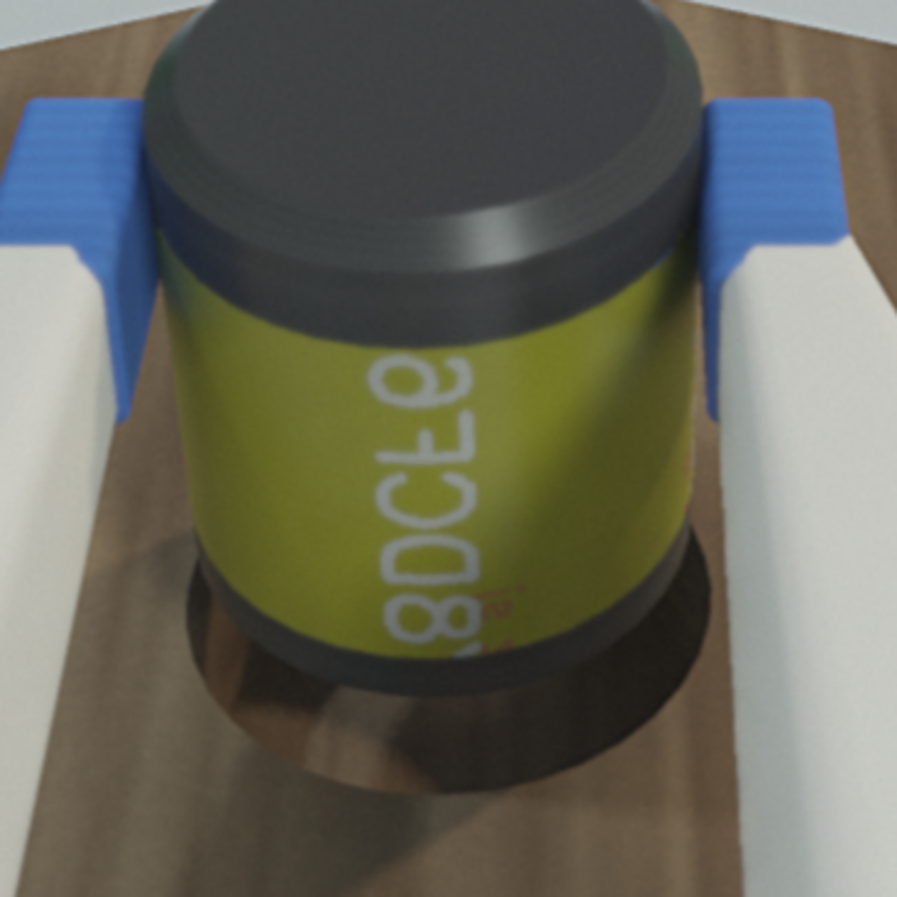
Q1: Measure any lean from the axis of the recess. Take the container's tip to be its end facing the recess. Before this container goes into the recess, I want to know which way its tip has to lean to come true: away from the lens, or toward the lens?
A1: Toward the lens

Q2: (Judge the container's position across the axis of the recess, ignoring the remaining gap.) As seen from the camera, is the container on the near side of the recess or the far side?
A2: near

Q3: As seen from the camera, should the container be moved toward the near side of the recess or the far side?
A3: far

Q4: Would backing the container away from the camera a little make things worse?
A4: No
